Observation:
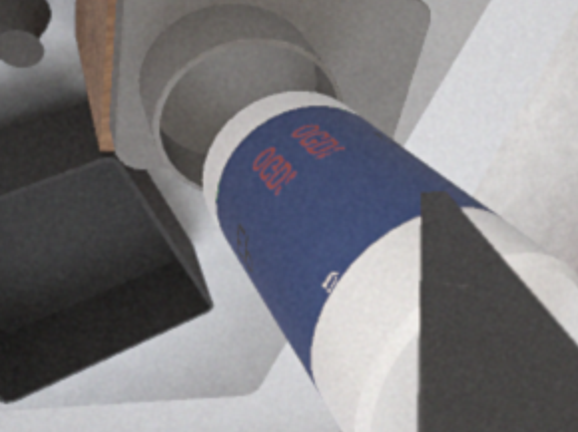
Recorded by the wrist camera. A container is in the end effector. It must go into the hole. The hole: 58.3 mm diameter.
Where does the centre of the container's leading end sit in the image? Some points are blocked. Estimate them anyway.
[292, 172]

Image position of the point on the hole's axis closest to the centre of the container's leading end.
[273, 159]

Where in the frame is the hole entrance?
[255, 124]

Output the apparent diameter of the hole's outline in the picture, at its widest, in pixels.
181 px

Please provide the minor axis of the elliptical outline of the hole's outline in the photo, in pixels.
146 px

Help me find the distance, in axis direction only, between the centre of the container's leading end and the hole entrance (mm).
20.8 mm

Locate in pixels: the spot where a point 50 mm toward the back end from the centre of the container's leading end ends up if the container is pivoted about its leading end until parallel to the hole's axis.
[349, 275]

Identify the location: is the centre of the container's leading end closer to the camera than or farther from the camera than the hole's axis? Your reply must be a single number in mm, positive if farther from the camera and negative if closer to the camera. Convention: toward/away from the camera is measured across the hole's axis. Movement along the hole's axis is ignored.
8.4

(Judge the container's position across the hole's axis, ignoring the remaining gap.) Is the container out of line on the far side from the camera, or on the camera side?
On the far side from the camera, 8.4 mm.

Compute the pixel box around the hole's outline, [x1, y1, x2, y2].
[159, 44, 337, 194]

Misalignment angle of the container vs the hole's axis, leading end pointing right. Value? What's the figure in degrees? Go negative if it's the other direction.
-7

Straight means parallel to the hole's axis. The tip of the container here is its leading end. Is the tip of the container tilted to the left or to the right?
The tip is tilted to the left.

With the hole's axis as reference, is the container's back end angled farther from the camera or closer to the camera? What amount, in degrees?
Closer, 11 degrees

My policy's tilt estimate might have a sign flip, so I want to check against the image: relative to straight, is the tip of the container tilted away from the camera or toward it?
The tip is tilted away from the camera.

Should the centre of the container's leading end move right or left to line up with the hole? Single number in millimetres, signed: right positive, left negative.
-3.1

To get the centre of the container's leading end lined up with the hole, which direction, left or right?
Left

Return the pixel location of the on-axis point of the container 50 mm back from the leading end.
[357, 241]

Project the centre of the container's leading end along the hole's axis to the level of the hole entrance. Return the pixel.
[273, 138]

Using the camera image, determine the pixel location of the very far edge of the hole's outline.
[287, 183]
